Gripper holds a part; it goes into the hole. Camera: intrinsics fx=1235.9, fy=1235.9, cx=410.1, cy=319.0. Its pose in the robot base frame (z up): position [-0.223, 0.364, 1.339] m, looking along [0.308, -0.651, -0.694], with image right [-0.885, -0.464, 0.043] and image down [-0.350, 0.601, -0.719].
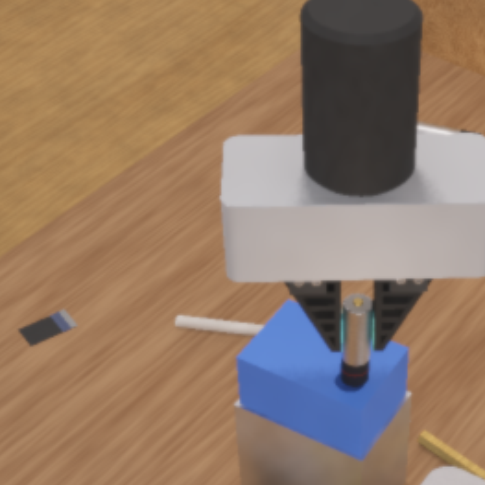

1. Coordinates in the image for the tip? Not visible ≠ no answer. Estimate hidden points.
(354, 377)
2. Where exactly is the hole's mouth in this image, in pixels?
(350, 381)
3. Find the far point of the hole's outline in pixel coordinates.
(350, 370)
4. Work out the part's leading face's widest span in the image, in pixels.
29 px
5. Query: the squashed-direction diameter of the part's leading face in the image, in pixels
20 px
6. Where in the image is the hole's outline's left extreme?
(334, 380)
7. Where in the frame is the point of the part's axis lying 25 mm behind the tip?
(356, 341)
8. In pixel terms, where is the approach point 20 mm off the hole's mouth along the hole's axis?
(350, 352)
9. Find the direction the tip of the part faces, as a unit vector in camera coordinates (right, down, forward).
[-0.06, 0.73, 0.68]
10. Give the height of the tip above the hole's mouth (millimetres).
0.8 mm
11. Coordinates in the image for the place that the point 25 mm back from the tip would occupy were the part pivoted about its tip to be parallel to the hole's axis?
(355, 341)
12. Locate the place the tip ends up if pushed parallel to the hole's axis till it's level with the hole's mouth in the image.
(354, 378)
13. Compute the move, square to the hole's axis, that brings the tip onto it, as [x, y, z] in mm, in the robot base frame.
[1.1, 2.6, 0.0]
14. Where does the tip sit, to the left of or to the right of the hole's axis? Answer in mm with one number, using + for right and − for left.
+2.2
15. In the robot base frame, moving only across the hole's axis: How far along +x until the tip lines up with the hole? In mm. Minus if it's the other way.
+1.1
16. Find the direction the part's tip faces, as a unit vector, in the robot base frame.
[0.01, 0.02, -1.00]
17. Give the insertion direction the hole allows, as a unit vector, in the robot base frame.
[0.00, 0.00, -1.00]
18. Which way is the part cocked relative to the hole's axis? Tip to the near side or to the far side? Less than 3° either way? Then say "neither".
neither
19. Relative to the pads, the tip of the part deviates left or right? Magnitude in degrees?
Left, 1°
